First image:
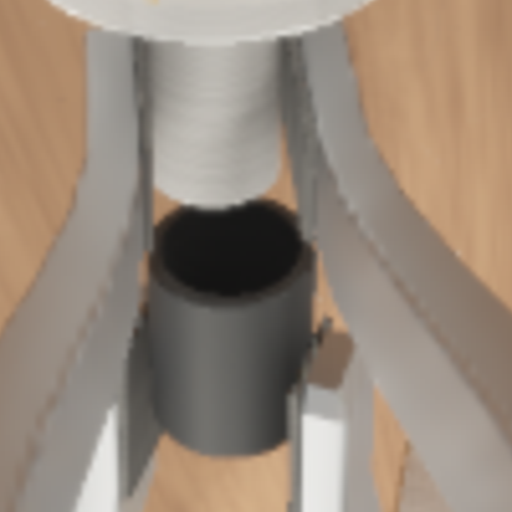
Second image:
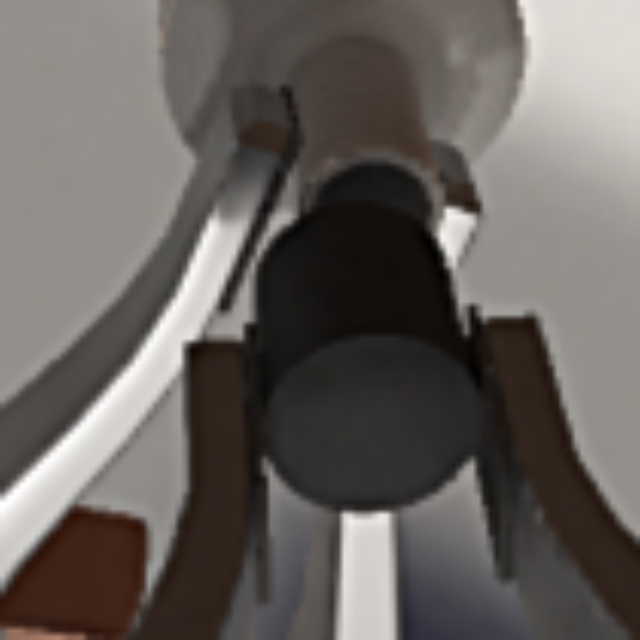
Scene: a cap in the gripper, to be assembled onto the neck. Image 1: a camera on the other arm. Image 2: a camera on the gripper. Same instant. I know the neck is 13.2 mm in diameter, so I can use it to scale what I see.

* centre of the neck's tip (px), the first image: (213, 166)
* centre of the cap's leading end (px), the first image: (230, 246)
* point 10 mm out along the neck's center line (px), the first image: (214, 250)
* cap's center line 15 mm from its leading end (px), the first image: (232, 364)
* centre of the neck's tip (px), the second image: (371, 213)
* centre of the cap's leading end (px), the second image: (351, 284)
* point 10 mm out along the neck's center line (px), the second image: (383, 281)
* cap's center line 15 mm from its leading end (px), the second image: (368, 394)
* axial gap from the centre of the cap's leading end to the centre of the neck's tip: 7 mm
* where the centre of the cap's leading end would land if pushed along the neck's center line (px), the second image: (343, 234)
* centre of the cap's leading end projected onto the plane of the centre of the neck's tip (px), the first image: (230, 183)

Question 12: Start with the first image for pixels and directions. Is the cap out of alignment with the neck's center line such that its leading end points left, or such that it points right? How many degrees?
left, 1°

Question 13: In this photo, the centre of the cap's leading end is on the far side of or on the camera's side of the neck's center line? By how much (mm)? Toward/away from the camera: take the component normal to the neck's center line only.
camera's side, 3 mm

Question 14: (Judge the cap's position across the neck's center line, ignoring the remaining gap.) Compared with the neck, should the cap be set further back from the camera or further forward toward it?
Further back
